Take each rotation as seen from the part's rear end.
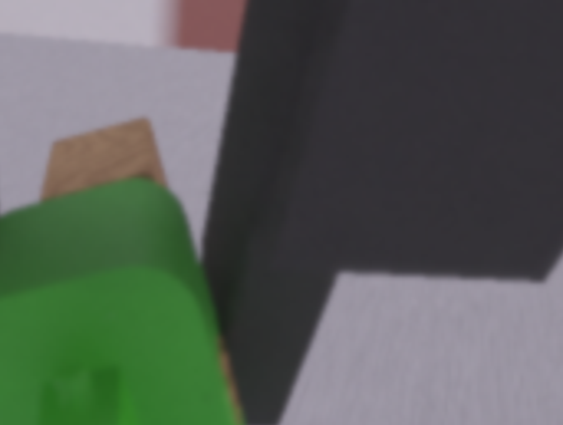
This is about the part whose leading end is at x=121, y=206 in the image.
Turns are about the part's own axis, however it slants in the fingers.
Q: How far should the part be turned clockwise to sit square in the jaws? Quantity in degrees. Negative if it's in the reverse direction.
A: 18
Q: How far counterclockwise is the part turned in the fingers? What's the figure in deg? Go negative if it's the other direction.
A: 18
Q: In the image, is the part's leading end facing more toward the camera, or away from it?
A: away
